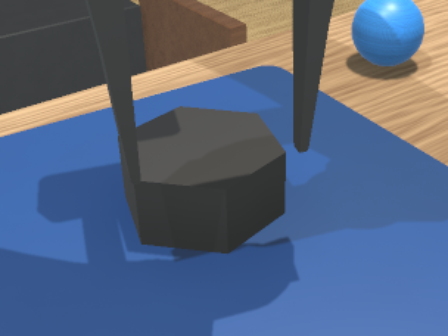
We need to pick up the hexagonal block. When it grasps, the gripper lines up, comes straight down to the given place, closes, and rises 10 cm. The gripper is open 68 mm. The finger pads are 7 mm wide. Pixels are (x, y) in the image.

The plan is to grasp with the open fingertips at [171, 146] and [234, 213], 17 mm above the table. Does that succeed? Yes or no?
No
